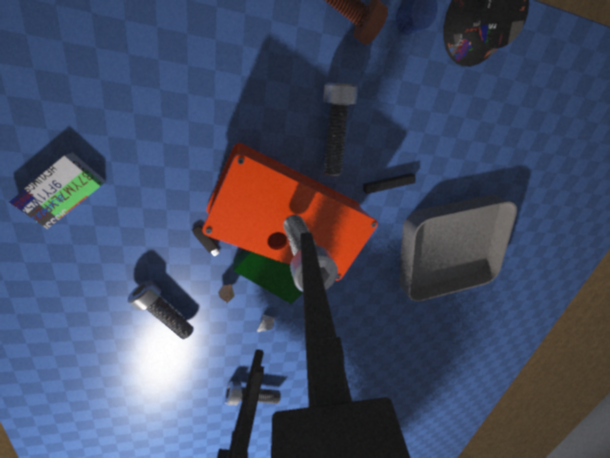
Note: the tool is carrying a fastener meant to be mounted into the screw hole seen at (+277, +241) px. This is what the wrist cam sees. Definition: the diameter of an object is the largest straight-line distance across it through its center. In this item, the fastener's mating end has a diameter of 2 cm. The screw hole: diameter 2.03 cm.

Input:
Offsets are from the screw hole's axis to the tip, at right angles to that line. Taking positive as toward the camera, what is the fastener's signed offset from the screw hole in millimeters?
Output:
+16.8 mm
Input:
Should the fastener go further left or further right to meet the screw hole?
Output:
left
